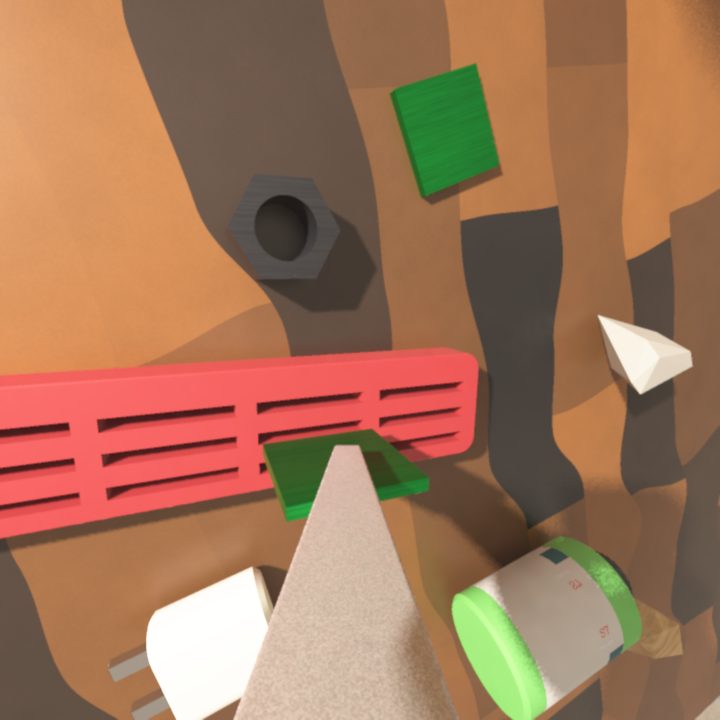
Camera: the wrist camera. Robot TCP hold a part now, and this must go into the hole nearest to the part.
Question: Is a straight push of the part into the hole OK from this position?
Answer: Yes. It's lined up and straight, so push it straight in.
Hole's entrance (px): [313, 431]
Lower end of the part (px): [320, 440]
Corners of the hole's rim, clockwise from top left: [257, 433], [363, 419], [362, 430], [258, 445]
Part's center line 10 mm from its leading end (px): [328, 452]
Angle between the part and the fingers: 20°
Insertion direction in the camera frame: [-0.38, -0.19, 0.91]
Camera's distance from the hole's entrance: 14.7 cm
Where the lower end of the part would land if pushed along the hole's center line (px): [313, 431]
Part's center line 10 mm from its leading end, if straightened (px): [328, 452]
